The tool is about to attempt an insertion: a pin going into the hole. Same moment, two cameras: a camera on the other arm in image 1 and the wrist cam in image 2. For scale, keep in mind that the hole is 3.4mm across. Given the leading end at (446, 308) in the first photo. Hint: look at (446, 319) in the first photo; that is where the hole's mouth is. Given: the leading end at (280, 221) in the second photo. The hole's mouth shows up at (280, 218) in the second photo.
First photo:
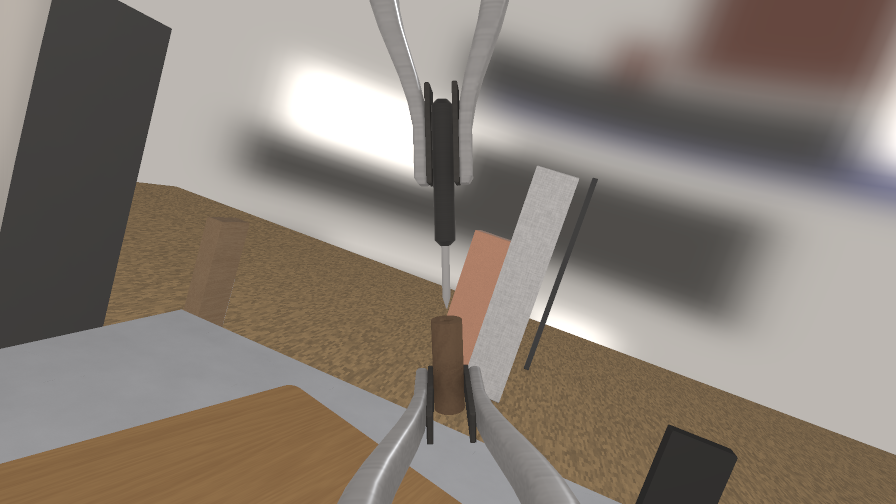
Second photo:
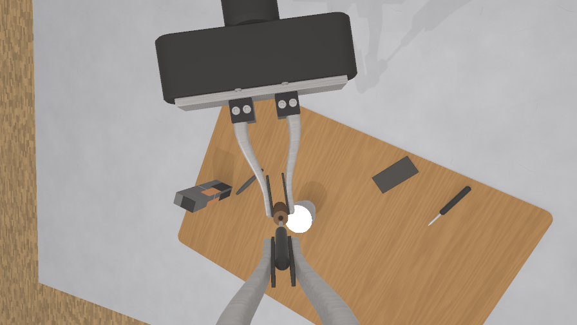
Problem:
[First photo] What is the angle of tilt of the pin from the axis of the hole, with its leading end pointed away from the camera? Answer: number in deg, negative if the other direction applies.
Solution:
0
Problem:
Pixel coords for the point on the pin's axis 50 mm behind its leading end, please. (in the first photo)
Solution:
(443, 155)
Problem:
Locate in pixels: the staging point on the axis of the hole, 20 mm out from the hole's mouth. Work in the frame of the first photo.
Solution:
(444, 260)
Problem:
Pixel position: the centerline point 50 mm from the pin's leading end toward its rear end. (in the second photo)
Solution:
(281, 249)
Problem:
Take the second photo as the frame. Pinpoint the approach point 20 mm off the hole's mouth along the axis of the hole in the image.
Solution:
(281, 226)
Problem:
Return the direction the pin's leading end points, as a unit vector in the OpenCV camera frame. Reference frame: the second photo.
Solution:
[-0.04, -0.08, 1.00]
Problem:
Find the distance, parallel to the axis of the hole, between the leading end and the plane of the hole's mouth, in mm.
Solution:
3.5 mm
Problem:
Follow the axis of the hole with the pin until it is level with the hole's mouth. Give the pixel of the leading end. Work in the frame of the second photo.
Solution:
(280, 219)
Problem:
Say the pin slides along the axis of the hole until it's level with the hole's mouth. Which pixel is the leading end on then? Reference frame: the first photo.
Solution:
(447, 318)
